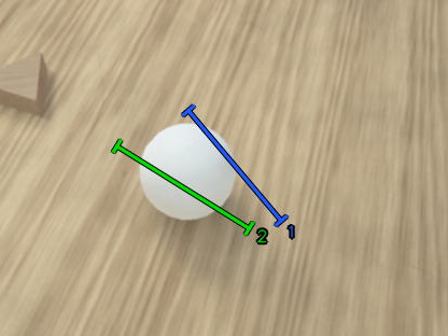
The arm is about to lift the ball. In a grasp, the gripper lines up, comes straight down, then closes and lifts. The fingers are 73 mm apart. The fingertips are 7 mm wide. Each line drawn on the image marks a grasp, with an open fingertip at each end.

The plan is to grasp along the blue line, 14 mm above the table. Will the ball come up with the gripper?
No
